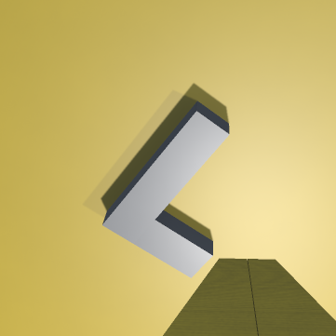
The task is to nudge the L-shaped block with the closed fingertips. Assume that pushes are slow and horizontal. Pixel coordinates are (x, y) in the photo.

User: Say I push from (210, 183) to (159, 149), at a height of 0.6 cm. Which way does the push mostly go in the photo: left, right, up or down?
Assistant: left

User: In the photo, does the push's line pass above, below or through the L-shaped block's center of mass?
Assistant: Above it

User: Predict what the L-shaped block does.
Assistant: It slides, and turns counterclockwise by about 30° (seen from above).
